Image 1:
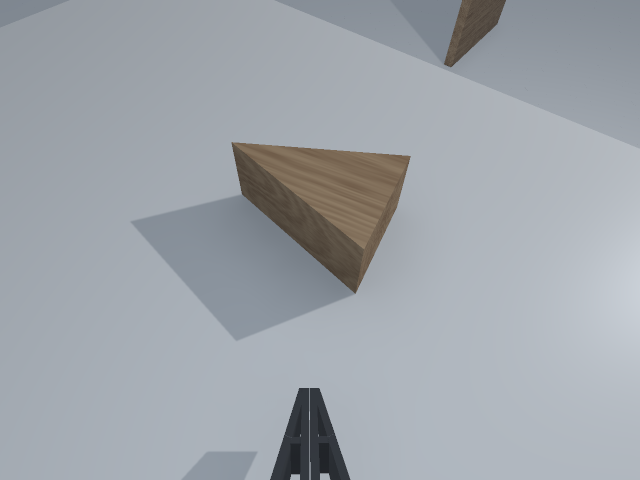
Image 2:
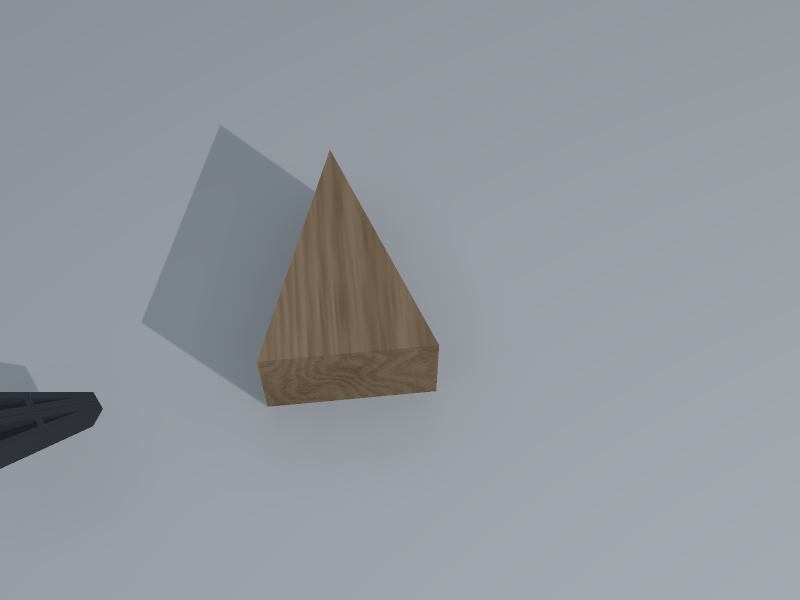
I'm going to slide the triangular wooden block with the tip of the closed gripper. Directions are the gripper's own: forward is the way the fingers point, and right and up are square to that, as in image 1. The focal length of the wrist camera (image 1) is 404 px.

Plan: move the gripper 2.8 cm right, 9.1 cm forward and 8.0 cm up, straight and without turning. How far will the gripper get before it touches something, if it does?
About 5.8 cm
